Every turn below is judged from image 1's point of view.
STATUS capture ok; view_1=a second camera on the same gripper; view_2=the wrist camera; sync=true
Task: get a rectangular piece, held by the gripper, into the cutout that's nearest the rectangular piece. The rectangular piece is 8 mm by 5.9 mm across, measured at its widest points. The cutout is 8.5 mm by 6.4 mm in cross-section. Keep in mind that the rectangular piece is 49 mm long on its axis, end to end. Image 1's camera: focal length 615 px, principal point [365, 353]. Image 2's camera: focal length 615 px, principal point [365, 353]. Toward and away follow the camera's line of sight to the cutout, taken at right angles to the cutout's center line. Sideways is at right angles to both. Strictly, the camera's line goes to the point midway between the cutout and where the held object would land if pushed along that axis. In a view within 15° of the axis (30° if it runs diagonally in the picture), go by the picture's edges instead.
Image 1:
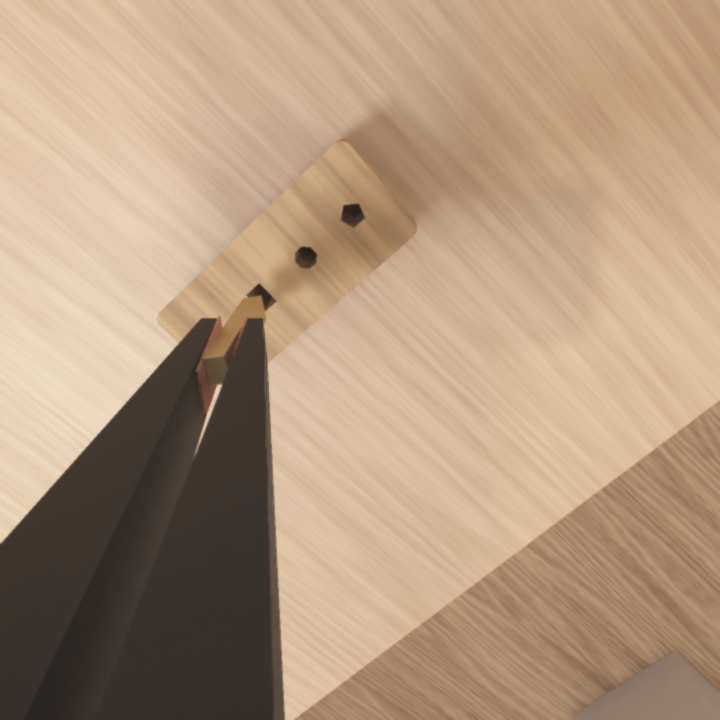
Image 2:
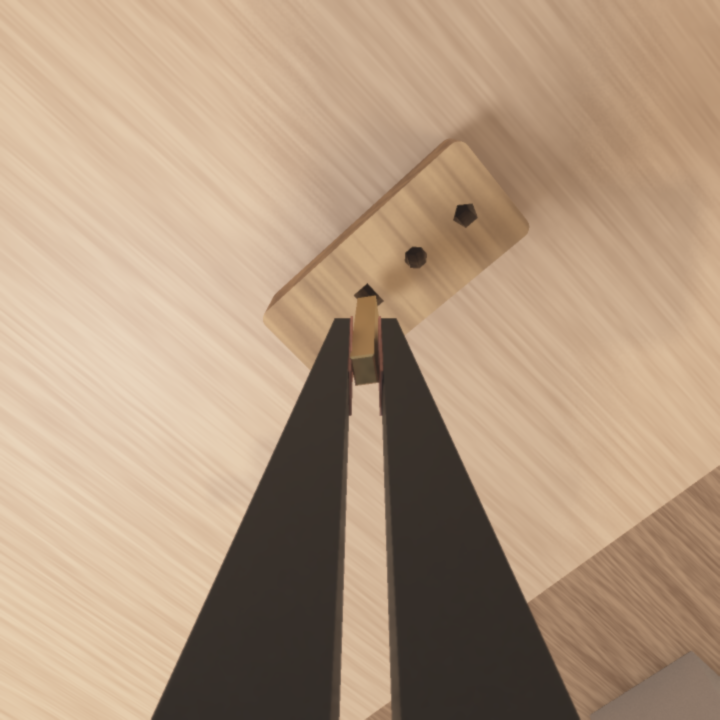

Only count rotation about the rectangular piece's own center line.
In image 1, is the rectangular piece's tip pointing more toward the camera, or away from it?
Away
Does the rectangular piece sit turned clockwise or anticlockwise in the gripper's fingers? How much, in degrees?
9° anticlockwise
